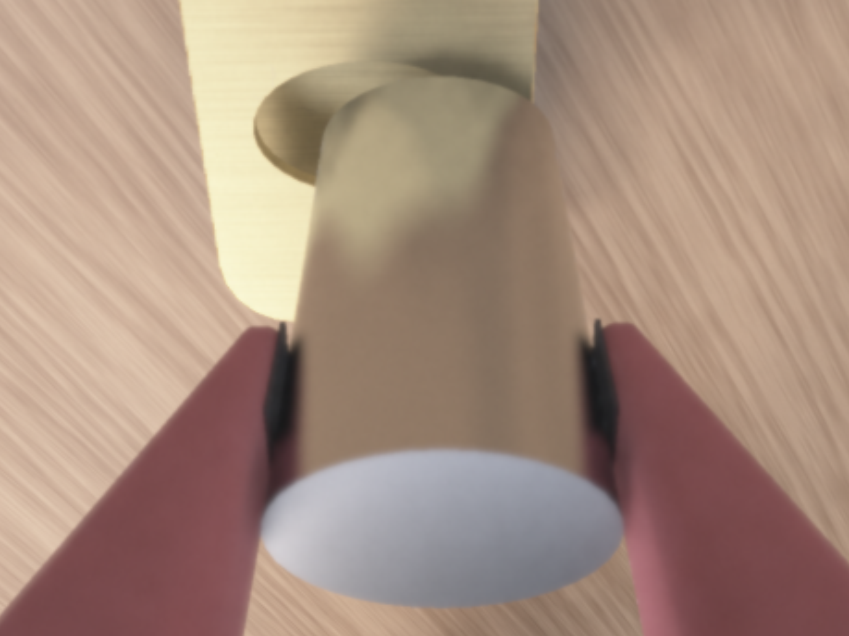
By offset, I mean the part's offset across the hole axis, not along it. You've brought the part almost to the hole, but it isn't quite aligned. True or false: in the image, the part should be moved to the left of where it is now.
True
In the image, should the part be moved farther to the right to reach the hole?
No
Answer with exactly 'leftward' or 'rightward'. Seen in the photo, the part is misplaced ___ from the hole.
rightward
